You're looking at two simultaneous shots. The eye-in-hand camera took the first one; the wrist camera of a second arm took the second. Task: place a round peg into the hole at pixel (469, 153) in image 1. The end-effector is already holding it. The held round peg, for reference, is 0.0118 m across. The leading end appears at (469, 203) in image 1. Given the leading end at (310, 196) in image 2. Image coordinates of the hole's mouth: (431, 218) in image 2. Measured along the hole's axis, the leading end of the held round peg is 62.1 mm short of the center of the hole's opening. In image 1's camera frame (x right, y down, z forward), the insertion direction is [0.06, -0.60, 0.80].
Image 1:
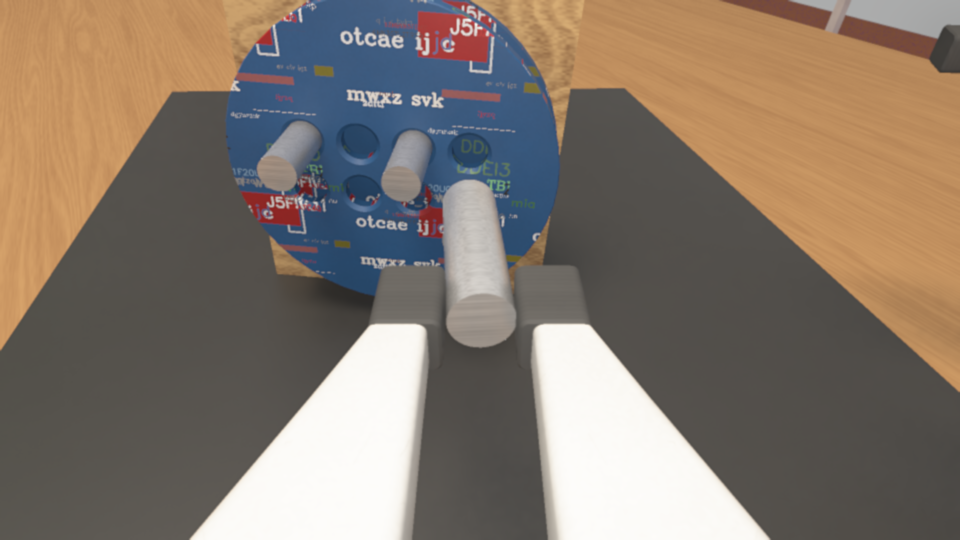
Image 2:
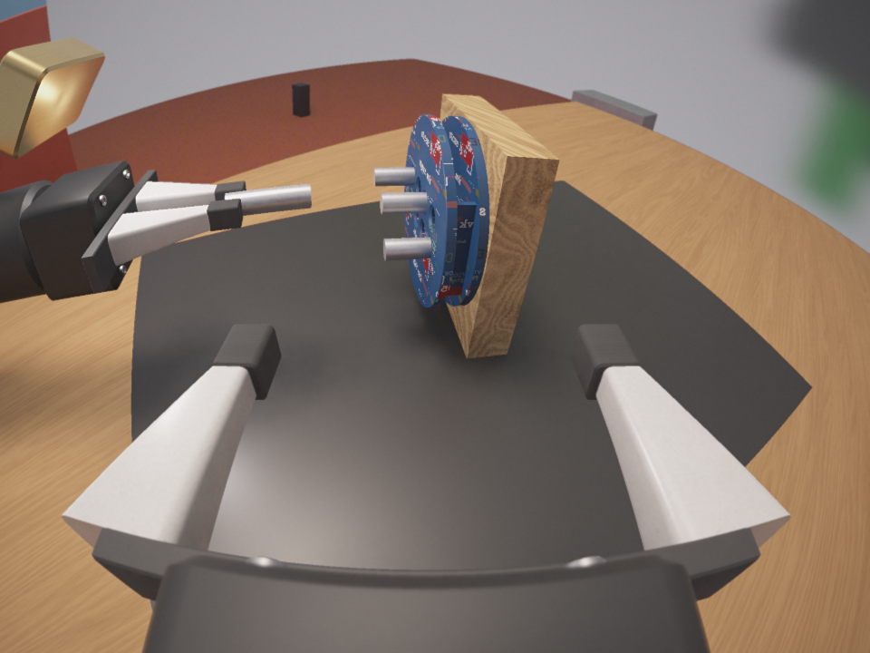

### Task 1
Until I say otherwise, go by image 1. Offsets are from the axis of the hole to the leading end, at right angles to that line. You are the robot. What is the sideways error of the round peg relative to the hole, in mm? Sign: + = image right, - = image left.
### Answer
+2.1 mm

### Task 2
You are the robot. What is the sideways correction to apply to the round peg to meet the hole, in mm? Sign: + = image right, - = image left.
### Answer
-2.1 mm

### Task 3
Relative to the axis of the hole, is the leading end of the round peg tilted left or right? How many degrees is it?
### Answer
Left, 7°

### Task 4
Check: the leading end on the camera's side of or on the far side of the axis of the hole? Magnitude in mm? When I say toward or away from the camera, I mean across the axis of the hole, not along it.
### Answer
Camera's side, 17.9 mm

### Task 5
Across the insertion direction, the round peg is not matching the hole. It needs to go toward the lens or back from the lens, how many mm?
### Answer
Back from the lens, 17.9 mm.

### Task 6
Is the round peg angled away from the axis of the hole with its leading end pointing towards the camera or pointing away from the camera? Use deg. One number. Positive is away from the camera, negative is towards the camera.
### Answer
2

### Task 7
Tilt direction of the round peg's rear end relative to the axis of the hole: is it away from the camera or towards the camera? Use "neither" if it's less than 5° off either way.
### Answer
neither
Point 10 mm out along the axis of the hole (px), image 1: (467, 167)
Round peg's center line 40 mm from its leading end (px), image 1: (481, 319)
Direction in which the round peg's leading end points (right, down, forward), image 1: [-0.07, -0.58, 0.81]
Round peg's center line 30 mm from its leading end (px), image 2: (248, 202)
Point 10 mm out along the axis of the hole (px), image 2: (412, 218)
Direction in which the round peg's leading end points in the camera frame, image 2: [0.94, -0.14, 0.31]
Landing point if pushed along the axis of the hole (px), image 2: (436, 191)
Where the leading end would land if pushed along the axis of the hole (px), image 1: (484, 103)

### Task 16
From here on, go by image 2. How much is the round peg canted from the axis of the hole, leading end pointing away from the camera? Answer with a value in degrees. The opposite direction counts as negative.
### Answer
7

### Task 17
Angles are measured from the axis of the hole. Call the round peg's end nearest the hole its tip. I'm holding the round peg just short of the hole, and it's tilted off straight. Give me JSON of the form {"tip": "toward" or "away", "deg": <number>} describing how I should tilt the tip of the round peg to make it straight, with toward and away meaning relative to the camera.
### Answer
{"tip": "toward", "deg": 7}
